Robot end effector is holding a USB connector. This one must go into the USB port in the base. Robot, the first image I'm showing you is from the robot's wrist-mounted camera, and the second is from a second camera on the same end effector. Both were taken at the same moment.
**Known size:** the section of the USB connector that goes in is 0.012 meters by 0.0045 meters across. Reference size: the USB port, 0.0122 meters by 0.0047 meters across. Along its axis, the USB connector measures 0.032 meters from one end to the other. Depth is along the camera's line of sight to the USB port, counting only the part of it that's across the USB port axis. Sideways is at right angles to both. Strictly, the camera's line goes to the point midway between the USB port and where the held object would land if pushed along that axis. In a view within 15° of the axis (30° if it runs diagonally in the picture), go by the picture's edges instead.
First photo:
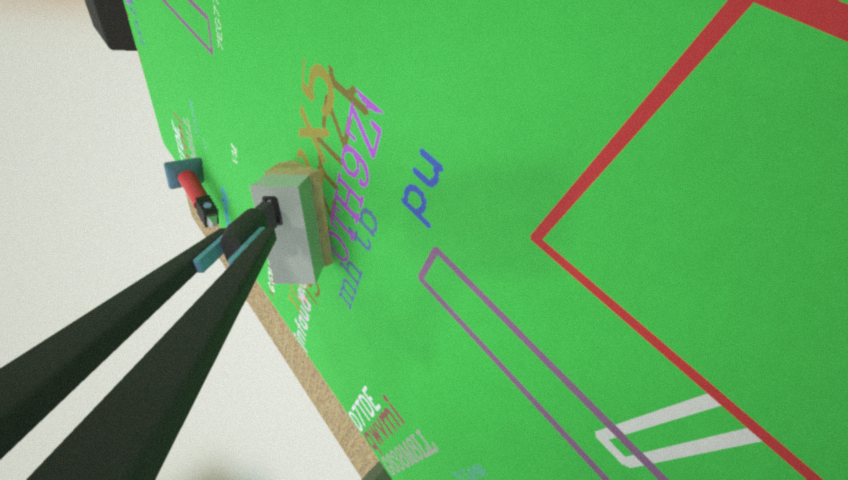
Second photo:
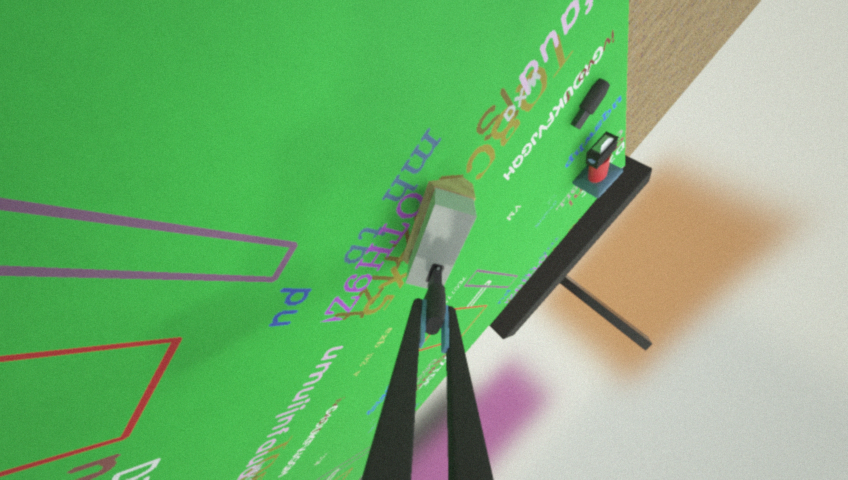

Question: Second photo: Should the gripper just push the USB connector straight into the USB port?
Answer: Yes. It's lined up and straight, so push it straight in.

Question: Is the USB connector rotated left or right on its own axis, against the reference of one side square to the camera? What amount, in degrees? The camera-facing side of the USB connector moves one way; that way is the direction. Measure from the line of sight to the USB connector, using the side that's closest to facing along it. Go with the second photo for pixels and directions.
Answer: Right, 17 degrees

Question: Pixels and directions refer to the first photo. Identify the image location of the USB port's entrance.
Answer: [272, 211]

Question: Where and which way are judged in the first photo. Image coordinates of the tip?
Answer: [269, 213]

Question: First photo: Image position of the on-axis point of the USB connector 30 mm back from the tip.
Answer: [236, 247]

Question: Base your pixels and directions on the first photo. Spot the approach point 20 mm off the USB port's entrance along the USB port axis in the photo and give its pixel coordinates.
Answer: [252, 231]

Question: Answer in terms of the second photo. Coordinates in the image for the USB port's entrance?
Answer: [434, 274]

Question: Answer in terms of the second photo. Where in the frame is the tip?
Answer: [434, 277]

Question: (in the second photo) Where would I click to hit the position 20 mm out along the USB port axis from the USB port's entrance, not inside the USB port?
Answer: [434, 301]

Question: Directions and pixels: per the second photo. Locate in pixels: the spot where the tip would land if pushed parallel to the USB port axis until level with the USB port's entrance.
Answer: [434, 274]

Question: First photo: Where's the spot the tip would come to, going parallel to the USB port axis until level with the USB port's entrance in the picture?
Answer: [272, 211]
